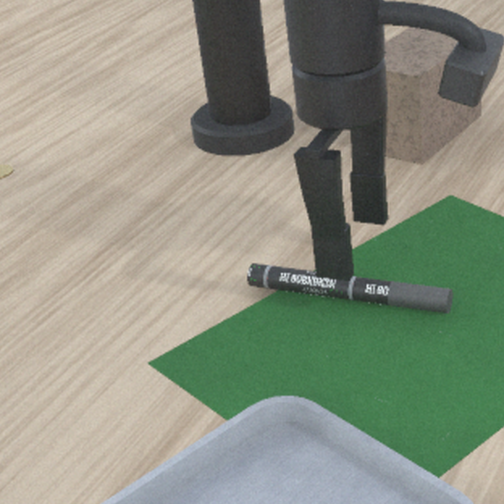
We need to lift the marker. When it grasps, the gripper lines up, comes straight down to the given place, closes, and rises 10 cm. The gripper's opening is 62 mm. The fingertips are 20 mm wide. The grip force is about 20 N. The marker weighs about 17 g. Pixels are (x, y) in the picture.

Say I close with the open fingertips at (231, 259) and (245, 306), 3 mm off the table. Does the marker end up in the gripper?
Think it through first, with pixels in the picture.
Way in: clear.
The fingers overlap it by 13 mm from their tips.
They meet a corner or a slope.
That's too steep for friction to hold.
Answer: No
